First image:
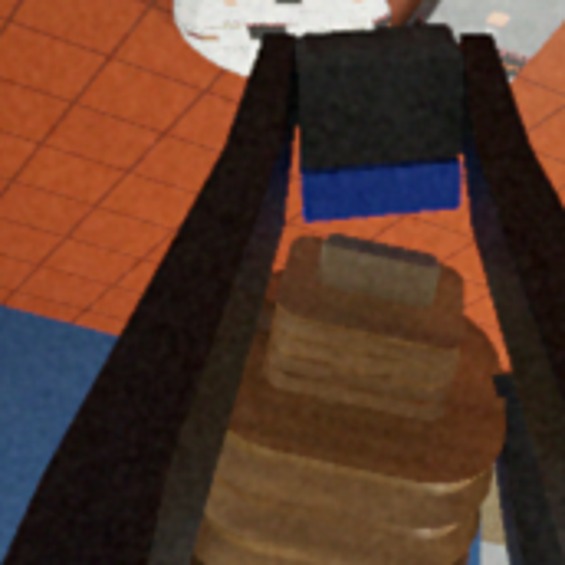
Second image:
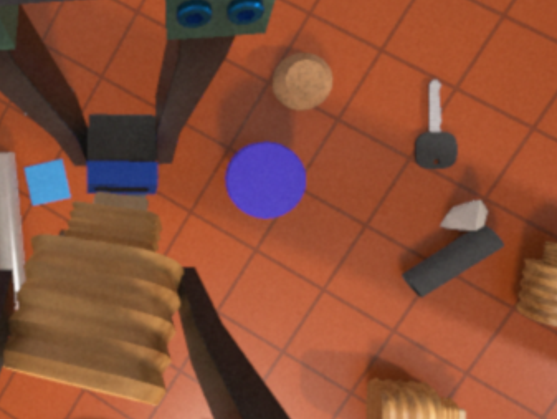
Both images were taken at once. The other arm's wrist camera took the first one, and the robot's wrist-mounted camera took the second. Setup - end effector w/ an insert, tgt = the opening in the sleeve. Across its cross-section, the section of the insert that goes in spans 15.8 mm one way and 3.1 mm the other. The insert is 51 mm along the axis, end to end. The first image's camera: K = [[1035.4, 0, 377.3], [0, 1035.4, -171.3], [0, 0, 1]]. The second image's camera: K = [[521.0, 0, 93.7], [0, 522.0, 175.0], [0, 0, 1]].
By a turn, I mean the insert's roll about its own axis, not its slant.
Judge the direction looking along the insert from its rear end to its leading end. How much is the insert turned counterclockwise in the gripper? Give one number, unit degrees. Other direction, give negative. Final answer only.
12

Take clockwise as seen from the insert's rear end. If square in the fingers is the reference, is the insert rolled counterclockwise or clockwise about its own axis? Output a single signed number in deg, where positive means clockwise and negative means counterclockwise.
-12

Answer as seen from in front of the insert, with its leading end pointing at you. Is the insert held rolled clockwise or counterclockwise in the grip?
clockwise

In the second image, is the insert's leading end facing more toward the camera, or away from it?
away

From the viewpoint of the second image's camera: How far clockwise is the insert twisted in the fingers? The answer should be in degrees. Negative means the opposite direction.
-12
